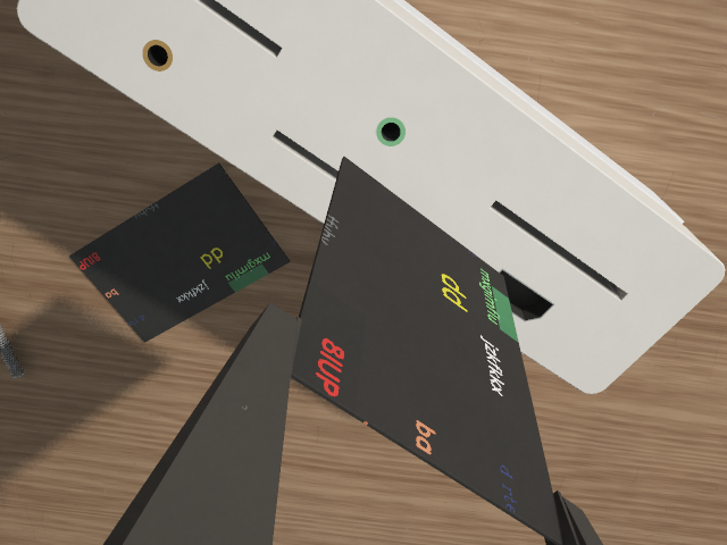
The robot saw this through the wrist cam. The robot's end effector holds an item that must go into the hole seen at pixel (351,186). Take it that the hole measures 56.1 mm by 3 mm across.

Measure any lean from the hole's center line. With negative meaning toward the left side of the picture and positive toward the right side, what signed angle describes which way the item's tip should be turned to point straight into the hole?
-2.1°
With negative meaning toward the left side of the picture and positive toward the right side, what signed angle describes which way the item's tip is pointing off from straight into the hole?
+2.1°
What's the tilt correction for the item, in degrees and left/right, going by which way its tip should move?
2.1° left
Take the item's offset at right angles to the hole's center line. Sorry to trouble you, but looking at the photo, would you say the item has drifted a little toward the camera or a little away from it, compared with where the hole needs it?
toward
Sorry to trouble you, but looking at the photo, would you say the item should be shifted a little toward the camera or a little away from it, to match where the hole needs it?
away
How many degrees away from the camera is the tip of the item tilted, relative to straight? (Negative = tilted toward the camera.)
-3.2°
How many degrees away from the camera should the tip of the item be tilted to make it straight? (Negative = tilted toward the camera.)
3.2°
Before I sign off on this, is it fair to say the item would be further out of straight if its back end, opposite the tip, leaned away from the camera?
Yes
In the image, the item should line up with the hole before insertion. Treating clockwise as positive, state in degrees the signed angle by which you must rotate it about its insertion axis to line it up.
-2.8°
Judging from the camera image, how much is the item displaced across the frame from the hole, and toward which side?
21.1 mm toward the right
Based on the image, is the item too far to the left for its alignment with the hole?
No
